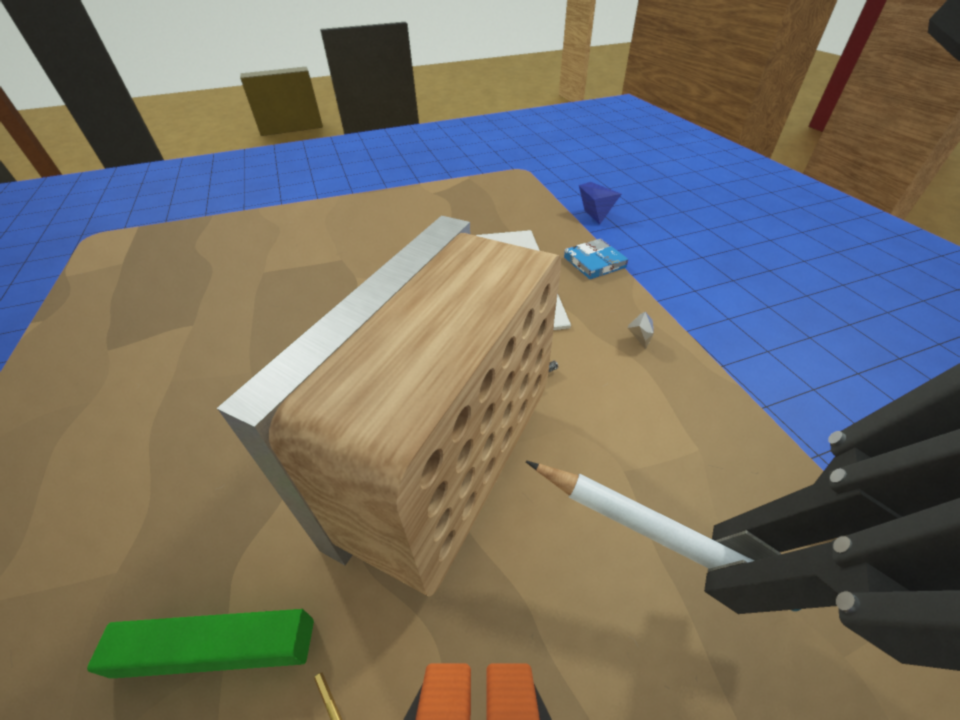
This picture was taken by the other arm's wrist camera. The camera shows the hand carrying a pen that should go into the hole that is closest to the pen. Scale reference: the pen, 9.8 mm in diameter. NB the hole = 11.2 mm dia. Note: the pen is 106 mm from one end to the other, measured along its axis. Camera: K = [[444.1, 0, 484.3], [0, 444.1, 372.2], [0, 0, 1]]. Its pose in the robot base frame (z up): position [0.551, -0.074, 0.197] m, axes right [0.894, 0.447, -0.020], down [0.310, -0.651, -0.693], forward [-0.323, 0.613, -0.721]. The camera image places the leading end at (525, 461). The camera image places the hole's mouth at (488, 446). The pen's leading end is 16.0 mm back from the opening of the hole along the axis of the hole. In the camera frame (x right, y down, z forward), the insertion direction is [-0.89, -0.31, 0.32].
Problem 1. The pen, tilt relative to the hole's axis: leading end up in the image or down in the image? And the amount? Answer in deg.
5° up

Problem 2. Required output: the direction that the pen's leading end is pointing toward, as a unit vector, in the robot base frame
[-0.98, -0.03, 0.20]

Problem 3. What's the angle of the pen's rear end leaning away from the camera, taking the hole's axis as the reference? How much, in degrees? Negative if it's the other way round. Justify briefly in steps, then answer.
If it were straight, the pen would be seen about 80° from end-on
It's seen about 91° from end-on
Its rear end leans 91 - 80 = 11° away from the camera, so its leading end points toward the camera
So: +11

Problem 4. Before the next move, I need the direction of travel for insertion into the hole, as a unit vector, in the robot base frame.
[-1.00, 0.00, 0.00]

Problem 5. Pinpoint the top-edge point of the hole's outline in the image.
(493, 433)

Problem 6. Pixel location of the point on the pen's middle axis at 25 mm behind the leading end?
(585, 491)

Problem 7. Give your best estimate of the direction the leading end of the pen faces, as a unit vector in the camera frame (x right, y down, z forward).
[-0.89, -0.42, 0.16]

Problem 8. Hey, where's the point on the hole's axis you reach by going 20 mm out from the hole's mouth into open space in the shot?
(535, 465)

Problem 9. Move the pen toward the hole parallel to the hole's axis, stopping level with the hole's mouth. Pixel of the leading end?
(488, 446)

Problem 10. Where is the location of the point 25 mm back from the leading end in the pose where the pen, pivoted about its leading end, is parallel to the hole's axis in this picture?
(588, 486)
